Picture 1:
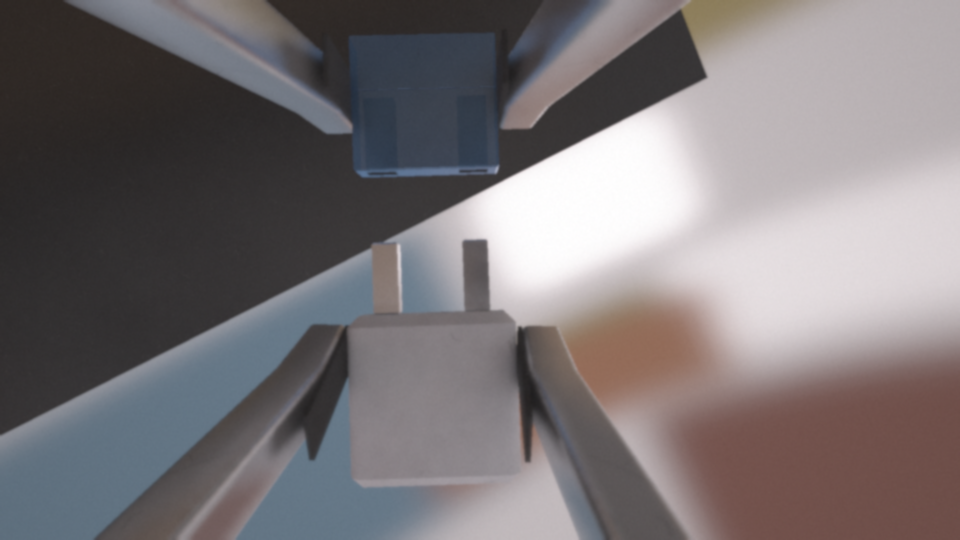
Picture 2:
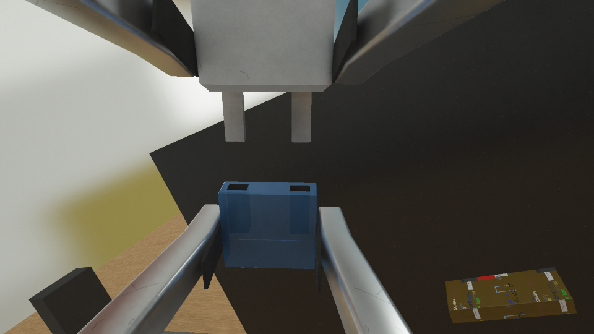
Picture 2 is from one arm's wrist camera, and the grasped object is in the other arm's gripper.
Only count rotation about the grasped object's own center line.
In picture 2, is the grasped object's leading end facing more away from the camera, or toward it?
away

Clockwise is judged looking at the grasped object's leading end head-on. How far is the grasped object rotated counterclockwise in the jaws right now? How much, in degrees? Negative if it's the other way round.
0
